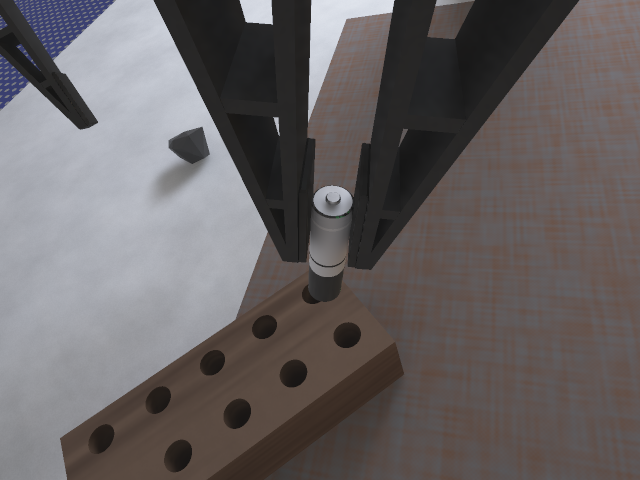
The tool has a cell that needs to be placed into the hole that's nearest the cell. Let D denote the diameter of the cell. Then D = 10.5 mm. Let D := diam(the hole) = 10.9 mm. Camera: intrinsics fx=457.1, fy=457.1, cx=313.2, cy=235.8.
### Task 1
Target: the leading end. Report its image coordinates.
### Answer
(324, 287)
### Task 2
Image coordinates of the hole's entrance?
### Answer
(347, 334)
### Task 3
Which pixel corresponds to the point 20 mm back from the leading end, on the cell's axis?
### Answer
(327, 254)
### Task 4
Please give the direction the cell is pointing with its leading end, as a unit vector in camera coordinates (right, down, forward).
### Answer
[-0.03, 0.57, 0.82]
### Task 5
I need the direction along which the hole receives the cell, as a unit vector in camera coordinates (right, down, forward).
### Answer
[0.26, 0.61, 0.75]
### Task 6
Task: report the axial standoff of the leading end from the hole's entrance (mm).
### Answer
38.0
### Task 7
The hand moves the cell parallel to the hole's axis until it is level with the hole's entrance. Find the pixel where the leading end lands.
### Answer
(348, 340)
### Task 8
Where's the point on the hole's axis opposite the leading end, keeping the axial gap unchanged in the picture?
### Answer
(323, 282)
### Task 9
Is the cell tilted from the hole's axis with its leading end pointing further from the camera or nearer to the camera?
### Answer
Further
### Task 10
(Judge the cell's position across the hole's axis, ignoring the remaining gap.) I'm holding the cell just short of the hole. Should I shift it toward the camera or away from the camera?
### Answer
I should shift it away from the camera.
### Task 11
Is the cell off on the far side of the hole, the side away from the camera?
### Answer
No
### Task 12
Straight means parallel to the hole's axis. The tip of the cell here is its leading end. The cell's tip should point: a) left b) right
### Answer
b
